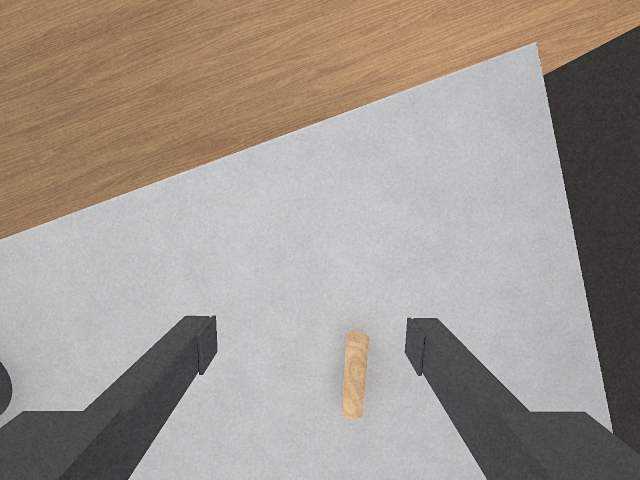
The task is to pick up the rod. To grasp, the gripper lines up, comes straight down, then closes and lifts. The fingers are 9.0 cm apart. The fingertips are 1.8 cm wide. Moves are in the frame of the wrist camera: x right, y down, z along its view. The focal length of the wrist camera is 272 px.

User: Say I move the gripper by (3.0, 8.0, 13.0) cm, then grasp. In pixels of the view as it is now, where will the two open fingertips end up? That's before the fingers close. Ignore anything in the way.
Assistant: (300, 370) and (394, 371)

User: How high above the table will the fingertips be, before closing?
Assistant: 0.8 cm

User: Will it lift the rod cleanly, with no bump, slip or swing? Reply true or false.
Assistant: true

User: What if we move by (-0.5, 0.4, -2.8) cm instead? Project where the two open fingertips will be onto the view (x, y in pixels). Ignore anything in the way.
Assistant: (176, 370) and (416, 371)

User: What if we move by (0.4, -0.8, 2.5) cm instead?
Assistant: (240, 303) and (398, 305)

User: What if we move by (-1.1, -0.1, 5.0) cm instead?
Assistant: (228, 306) and (364, 307)

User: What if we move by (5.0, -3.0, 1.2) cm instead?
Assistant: (323, 267) and (494, 269)
